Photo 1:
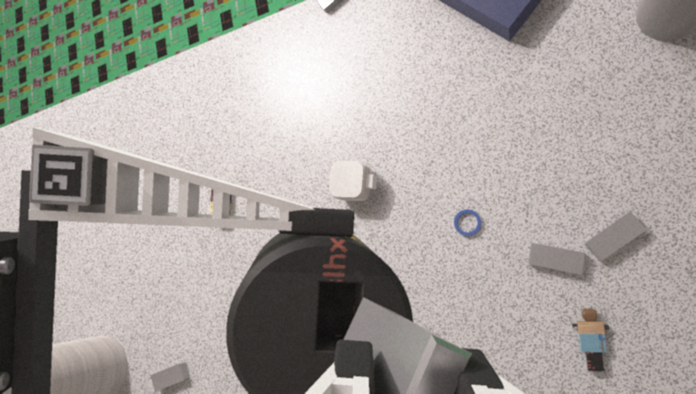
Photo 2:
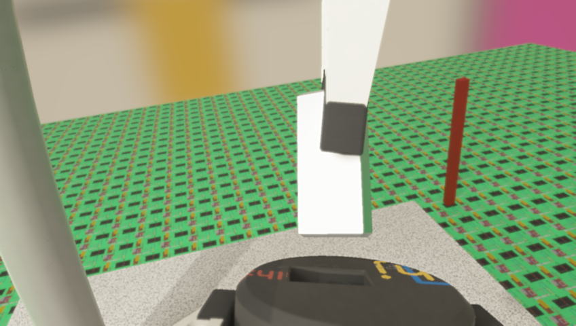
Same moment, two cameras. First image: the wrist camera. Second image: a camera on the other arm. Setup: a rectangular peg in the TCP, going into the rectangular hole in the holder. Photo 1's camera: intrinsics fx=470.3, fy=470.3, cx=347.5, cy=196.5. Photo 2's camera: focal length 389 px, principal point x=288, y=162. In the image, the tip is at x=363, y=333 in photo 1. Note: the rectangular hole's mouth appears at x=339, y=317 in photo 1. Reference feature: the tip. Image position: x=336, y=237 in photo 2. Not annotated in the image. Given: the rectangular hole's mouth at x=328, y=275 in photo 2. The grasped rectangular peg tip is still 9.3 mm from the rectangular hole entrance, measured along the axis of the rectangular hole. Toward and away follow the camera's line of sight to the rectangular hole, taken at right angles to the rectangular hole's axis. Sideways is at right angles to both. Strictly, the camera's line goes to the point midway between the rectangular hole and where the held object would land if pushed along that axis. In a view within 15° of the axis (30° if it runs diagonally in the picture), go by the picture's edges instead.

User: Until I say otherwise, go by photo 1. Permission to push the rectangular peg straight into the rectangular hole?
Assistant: Not yet. Swing the rectangular peg's rear end 12° to the left, pivoting on its tip. Roll it 24° anticlockwise, as seen from its rear end. Shift the rectangular peg 5 mm to the left and 5 mm nearer to the camera. Then slide it straight in.
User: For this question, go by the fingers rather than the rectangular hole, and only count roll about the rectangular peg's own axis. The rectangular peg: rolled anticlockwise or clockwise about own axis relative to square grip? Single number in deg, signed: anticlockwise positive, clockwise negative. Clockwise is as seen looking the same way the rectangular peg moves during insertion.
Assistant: -23
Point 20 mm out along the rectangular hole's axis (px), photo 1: x=345, y=337
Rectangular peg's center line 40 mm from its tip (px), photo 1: x=427, y=382
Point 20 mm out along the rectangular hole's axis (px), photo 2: x=332, y=202
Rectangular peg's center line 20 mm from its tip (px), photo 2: x=334, y=169
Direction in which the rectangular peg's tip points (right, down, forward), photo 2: [0.00, 0.98, -0.19]
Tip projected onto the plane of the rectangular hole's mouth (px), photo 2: x=334, y=269
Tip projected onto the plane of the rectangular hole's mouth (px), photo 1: x=359, y=324
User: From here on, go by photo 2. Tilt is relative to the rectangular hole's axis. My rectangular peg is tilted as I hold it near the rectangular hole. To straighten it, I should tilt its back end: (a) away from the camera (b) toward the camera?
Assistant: b
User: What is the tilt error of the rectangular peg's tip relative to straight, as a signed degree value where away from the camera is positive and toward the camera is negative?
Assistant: -11°
